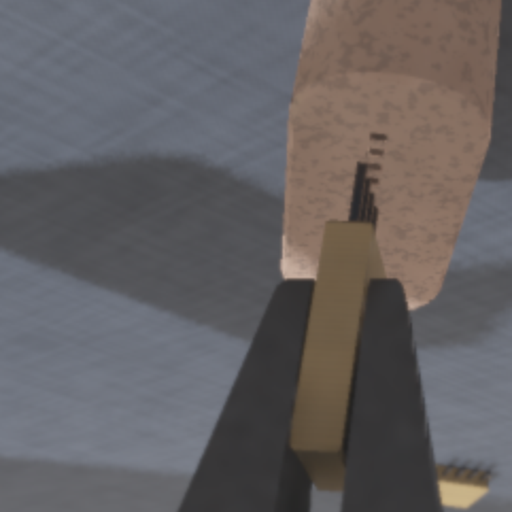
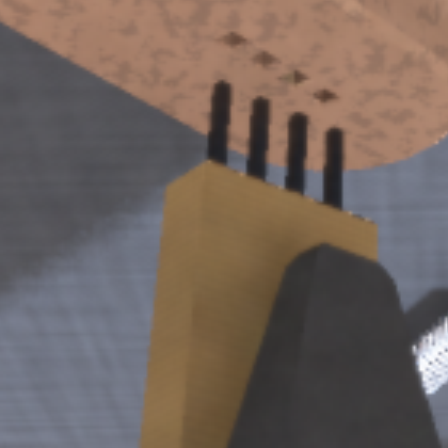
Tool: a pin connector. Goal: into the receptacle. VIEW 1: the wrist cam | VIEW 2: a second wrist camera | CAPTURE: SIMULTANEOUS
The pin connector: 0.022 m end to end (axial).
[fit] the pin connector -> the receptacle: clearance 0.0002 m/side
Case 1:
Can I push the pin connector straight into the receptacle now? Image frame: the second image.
Not yet. Twist the pin connector 11 degrees clockwise, as seen from its back end. Then push it straight in.
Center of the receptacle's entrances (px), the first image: (375, 160)
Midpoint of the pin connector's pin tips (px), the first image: (368, 187)
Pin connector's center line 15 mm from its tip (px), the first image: (342, 368)
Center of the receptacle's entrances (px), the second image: (279, 70)
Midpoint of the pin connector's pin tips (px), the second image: (280, 108)
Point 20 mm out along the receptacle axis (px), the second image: (257, 422)
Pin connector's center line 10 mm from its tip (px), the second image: (269, 278)
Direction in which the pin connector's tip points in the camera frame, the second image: [-0.03, -0.80, 0.60]
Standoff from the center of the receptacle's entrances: 2.5 mm
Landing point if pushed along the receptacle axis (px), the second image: (282, 69)
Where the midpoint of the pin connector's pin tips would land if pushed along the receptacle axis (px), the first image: (372, 160)
